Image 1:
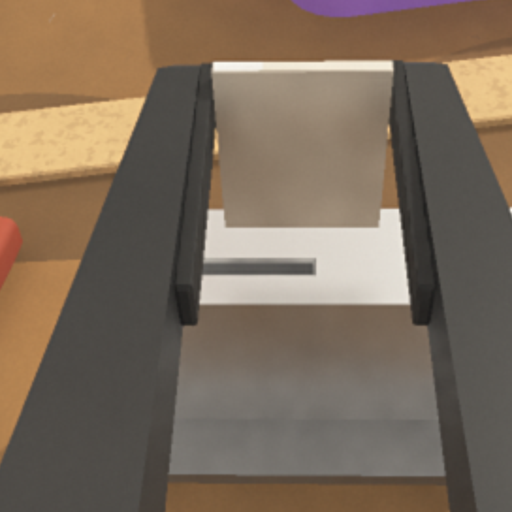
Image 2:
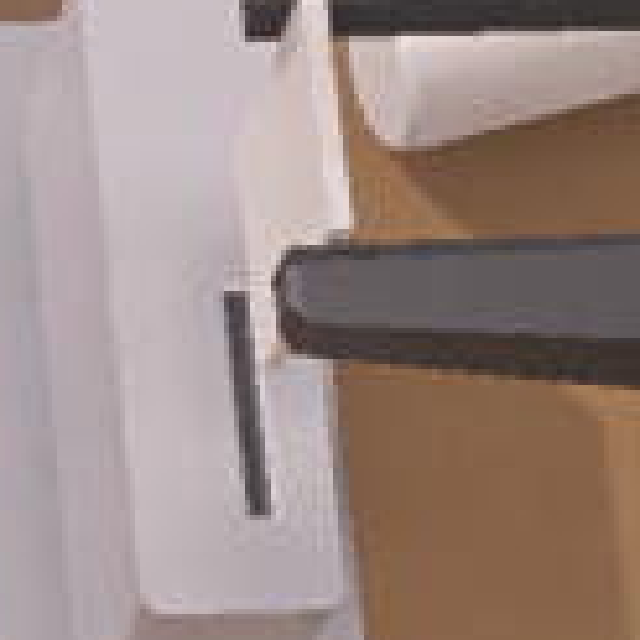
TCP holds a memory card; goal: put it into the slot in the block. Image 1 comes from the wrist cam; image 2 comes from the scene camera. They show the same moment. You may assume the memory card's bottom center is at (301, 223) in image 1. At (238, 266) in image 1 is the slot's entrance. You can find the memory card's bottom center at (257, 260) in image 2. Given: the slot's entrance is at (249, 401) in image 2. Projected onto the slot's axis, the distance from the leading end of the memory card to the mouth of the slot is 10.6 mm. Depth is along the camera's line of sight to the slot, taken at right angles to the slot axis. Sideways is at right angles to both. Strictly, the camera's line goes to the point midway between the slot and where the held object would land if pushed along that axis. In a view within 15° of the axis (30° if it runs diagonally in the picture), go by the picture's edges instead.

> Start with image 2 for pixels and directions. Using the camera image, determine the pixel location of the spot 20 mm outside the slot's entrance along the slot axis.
(290, 318)
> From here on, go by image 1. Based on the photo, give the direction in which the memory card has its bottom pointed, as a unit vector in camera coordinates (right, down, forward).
[0.03, 0.74, 0.67]
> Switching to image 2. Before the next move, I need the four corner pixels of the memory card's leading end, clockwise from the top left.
(234, 149), (255, 149), (281, 372), (259, 373)
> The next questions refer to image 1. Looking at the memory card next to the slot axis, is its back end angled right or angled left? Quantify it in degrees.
0°
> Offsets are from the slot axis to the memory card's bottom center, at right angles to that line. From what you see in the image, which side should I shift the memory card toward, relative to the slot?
The left
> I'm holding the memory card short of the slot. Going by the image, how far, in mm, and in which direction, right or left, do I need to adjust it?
10.4 mm, left
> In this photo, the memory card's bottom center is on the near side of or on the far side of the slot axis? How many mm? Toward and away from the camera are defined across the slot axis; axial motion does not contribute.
Near side, 0.4 mm
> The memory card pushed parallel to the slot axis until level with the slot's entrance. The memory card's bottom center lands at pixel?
(302, 265)
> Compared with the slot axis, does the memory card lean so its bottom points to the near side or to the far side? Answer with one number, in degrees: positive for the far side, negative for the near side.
0
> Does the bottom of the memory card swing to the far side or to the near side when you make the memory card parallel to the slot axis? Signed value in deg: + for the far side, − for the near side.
0
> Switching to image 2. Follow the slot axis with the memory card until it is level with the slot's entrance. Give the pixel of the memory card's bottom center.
(236, 305)
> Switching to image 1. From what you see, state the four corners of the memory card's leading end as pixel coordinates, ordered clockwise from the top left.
(225, 218), (378, 218), (379, 228), (225, 228)
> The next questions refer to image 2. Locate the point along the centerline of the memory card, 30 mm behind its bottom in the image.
(323, 118)
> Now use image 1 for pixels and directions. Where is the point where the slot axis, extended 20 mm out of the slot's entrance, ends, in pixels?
(232, 183)
